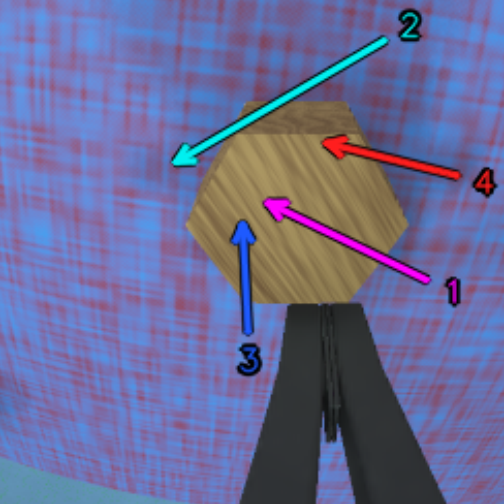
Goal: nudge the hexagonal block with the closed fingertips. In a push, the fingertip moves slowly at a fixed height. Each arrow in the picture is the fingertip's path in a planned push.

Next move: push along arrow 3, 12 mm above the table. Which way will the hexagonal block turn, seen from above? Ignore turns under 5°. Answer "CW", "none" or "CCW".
CW
